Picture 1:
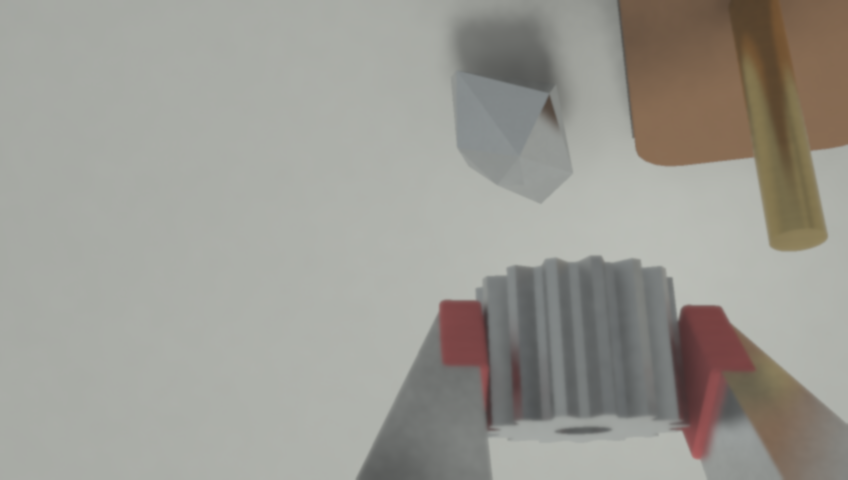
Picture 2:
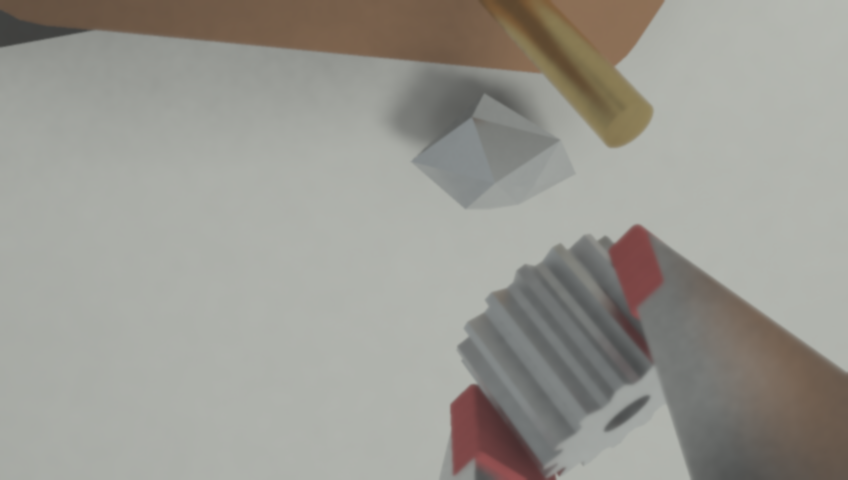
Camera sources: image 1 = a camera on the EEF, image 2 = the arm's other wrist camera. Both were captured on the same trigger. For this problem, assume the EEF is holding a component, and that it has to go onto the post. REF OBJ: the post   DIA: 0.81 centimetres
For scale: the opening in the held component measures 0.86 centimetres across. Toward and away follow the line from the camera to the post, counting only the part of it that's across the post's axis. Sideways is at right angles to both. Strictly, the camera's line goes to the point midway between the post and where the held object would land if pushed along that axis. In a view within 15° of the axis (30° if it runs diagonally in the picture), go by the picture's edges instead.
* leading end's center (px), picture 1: (572, 286)
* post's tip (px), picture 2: (628, 125)
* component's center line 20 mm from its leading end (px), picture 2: (617, 401)
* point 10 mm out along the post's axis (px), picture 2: (674, 174)
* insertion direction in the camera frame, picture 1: [0.01, -0.90, 0.43]
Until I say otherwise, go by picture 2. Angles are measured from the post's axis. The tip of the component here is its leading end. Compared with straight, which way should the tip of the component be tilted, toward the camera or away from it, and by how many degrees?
Away from the camera, 4.2°
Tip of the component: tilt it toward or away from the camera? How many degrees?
Away, 4.2°
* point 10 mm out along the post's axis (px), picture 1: (810, 304)
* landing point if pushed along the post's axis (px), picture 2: (526, 287)
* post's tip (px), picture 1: (798, 240)
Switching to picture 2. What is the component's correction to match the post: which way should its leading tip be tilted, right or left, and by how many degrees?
Right, 2.9 degrees
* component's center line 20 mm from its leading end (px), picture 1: (582, 415)
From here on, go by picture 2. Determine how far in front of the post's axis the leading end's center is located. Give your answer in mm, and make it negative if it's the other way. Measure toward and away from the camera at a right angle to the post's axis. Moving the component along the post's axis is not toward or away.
-21
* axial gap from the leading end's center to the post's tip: 3 mm
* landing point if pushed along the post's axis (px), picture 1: (571, 269)
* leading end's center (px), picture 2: (536, 302)
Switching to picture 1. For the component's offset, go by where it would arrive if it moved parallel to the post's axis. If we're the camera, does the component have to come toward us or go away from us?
toward us
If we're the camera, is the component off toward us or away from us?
away from us
